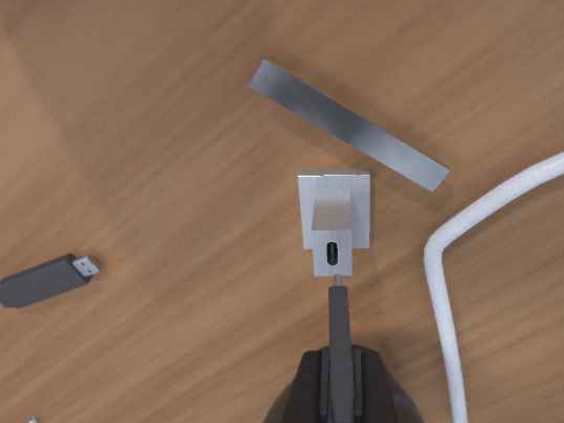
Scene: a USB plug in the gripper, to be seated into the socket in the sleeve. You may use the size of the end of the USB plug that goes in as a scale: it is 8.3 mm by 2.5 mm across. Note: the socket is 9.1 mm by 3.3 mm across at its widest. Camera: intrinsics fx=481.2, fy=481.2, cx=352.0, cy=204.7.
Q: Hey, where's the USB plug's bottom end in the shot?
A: (337, 284)
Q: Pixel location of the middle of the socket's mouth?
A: (332, 253)
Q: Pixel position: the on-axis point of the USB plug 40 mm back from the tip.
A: (342, 412)
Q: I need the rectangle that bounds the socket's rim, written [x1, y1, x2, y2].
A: [326, 241, 337, 265]
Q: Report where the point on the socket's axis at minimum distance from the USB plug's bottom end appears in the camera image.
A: (331, 277)
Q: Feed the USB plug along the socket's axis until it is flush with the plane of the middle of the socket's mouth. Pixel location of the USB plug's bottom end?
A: (338, 260)
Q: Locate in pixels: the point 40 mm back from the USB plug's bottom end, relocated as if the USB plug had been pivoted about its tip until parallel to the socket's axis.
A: (333, 411)
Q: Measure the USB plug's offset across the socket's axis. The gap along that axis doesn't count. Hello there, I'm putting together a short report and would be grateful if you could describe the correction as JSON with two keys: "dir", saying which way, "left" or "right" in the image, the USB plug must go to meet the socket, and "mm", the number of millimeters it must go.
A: {"dir": "left", "mm": 1.8}
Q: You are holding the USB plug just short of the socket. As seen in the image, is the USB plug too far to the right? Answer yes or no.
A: Yes
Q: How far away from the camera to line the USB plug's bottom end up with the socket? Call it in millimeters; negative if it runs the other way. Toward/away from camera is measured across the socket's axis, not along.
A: -2.4
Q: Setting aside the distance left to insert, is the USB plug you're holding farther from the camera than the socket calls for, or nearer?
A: Farther
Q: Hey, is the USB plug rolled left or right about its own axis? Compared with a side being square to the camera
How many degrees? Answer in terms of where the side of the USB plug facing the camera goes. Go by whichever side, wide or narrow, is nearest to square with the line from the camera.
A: Right, 1.0°
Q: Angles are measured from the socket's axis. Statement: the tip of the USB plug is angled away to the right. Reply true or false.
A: false
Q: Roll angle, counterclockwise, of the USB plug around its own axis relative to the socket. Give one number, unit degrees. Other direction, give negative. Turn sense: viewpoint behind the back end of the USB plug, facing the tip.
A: -1.0
